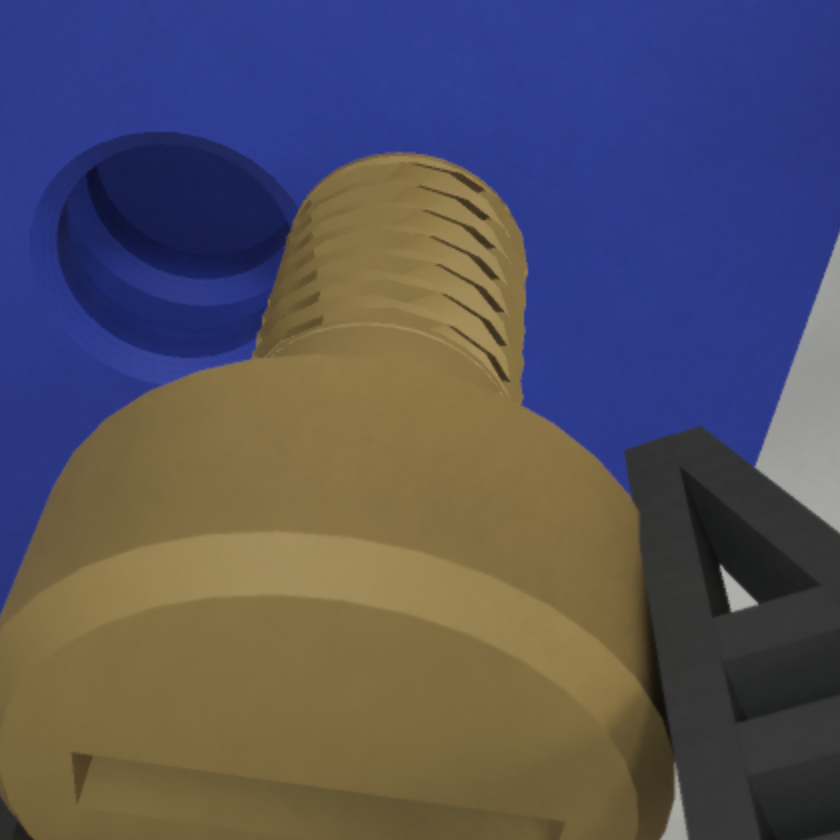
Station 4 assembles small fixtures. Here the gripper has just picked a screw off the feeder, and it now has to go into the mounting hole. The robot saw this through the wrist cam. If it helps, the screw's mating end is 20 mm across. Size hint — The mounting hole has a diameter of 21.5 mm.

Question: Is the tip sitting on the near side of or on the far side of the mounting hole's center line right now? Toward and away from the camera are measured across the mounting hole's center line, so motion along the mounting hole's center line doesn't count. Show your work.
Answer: Tip at (406, 256), mounting hole at (174, 268)
Gap along the axis ≈ 8.9 mm
Pushed straight in, it lands at (406, 206)
Its miss has a component of 94.9 px to the near side
Scale that way ≈ 10.22 px/mm
Offset = 94.9 / 10.22 = 9.3 mm
Answer: near side
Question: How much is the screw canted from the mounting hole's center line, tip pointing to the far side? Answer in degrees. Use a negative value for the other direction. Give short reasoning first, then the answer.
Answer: If it were straight, the screw would be seen about 29° from end-on
It's seen about 33° from end-on
Its rear end leans 33 - 29 = 4° to the far side, so its tip points to the near side
Answer: -4
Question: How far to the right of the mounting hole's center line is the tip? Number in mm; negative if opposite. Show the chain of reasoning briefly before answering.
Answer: Tip at (406, 256), mounting hole at (174, 268)
Gap along the axis ≈ 8.9 mm
Pushed straight in, it lands at (406, 206)
Its miss has a component of 222.1 px right
Scale that way ≈ 11.43 px/mm
Offset = 222.1 / 11.43 = 19.4 mm
Answer: 19.4
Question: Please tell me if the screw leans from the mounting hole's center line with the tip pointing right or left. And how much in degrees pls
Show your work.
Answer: Tip at (406, 256)
50 mm back along its center line: (327, 749)
If it were straight, that would be at (414, 709)
The difference has a component of 75.9 px left
At about 18.18 px/mm, that's 75.9 / 18.18 = 4.2 mm
Its rear end leans asin(4.2 / 50) = 5° that way, so its tip points right
Answer: right, 5°
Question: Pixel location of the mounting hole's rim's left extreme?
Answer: (52, 250)
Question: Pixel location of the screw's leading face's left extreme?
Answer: (297, 235)
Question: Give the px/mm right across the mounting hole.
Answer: 11.4
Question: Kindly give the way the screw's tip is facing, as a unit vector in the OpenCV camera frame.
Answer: [0.08, -0.70, 0.71]
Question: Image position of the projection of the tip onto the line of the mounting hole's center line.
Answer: (161, 320)
